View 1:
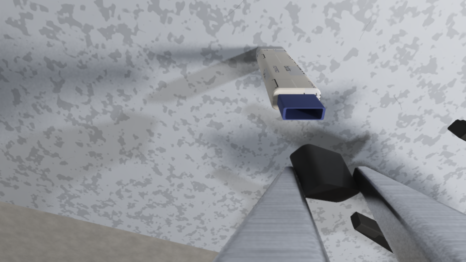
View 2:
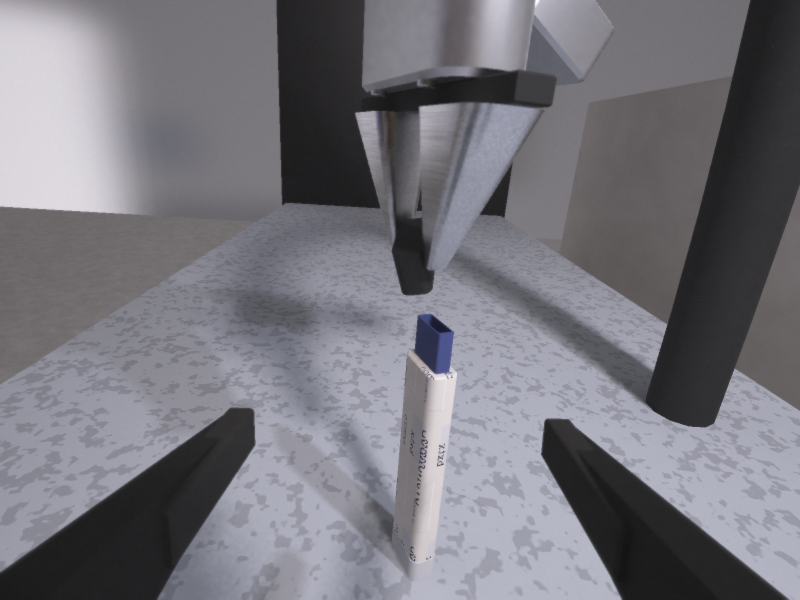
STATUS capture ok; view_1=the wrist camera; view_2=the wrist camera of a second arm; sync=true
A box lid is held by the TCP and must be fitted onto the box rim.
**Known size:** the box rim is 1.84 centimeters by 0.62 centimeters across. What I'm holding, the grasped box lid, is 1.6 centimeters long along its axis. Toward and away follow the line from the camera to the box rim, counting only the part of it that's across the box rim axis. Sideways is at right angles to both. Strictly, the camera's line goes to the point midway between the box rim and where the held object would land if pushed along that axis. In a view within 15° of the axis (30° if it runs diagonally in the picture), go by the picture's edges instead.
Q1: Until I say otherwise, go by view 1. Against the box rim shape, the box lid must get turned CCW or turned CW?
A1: CCW
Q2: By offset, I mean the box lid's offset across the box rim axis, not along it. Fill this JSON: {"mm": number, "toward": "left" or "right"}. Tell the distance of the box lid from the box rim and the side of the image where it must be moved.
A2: {"mm": 3.5, "toward": "right"}
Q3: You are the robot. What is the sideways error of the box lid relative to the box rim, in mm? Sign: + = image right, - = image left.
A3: -3.5 mm
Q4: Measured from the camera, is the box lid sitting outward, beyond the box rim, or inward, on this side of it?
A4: Outward
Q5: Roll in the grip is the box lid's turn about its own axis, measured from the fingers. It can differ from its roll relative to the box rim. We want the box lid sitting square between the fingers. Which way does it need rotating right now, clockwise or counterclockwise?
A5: It needs rotating counterclockwise, by 34°.
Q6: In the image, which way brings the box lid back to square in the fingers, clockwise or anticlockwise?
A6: anticlockwise
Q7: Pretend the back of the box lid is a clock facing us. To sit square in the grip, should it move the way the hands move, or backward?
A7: It should move backward, 34°.
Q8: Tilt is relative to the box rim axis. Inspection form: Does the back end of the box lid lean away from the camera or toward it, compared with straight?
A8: The back end leans 22° away from the camera.
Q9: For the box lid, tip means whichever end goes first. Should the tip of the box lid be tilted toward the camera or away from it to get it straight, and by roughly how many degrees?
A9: Away from the camera, 22°
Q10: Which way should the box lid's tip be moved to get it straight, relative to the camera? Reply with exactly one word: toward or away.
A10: away
